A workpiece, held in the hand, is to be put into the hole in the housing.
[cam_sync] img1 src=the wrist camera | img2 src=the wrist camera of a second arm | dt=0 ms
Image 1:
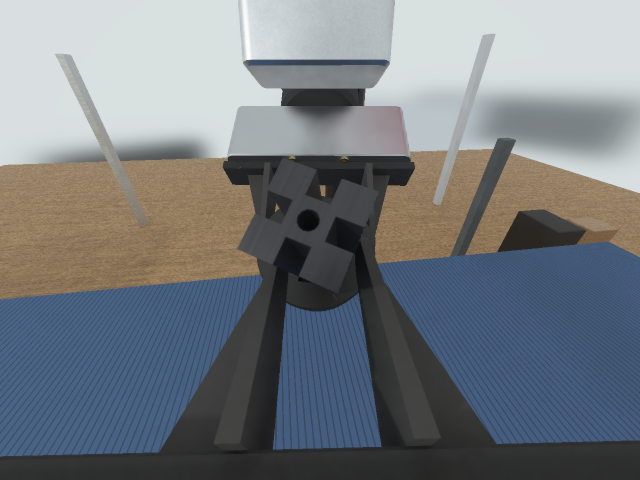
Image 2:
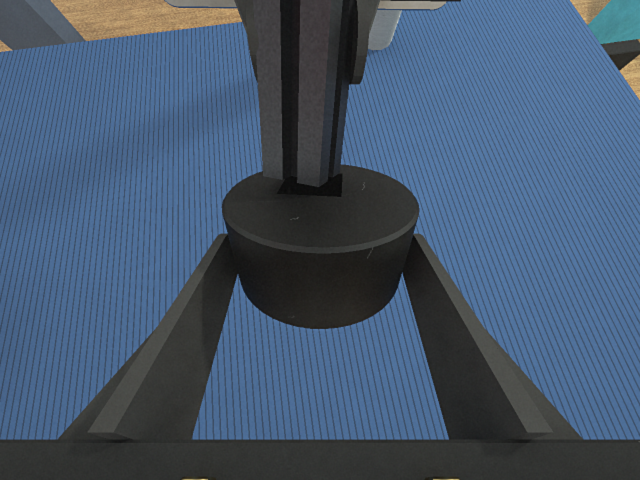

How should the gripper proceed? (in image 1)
Swing the workpiece's back end 3° right and 5° up in the image, pivoting on its leading end. Twist it 17° counterclockwise, as seen from its back end. Shift the workpiece 3.1 mm left and 2.2 mm up in the image. Then push it straight in.
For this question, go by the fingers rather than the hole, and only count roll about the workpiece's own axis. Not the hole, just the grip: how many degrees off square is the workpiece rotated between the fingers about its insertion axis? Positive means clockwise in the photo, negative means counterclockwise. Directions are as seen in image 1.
25°
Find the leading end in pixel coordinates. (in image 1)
(327, 266)
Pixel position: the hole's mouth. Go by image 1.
(320, 262)
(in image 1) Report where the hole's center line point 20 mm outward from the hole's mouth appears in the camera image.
(320, 252)
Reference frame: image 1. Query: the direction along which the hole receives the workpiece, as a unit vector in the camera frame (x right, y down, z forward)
[0.02, 0.31, 0.95]
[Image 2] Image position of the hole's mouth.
(312, 182)
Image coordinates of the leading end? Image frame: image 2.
(303, 174)
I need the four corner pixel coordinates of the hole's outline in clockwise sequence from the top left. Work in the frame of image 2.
(289, 171), (342, 173), (341, 196), (276, 193)
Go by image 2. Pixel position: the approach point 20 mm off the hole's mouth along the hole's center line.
(312, 119)
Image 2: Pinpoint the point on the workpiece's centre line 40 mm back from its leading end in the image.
(308, 23)
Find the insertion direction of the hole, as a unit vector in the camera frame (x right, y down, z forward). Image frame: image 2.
[-0.01, 0.81, 0.58]
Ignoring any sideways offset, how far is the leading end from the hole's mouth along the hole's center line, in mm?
2.2 mm
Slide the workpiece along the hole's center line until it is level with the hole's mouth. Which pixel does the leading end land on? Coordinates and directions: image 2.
(303, 180)
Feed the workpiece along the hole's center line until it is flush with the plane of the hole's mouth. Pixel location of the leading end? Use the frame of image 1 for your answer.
(327, 267)
